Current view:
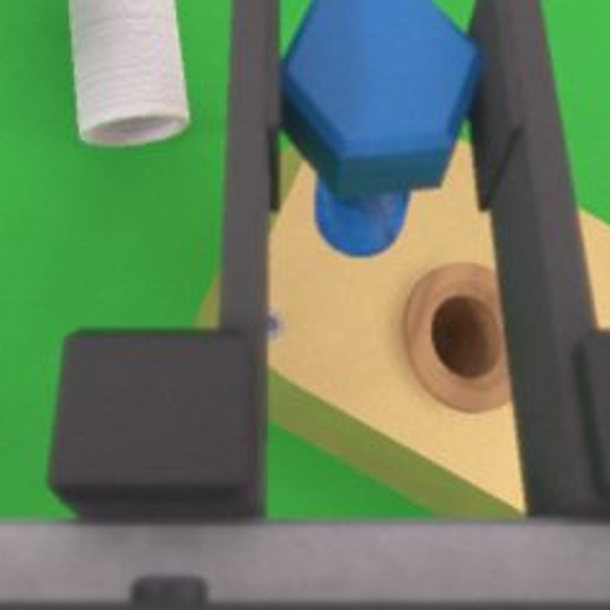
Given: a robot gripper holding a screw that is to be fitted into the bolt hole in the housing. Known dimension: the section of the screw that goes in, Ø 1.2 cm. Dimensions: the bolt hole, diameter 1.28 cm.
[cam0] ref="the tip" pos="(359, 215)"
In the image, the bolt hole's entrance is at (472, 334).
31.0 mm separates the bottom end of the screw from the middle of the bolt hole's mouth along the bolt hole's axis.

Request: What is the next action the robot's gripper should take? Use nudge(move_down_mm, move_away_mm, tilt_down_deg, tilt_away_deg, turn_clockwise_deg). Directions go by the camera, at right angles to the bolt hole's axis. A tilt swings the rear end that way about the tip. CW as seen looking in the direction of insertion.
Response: nudge(20.7, 25.6, 14, 14, 0)

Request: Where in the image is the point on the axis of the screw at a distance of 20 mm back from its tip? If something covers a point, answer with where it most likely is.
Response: (368, 149)

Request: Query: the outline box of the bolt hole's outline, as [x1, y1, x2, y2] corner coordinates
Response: [436, 292, 508, 377]

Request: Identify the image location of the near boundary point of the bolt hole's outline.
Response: (440, 349)

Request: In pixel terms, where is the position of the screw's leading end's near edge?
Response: (319, 234)

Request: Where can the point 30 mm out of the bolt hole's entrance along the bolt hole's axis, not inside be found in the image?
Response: (575, 304)

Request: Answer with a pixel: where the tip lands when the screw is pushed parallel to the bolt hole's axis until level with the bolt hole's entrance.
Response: (284, 261)
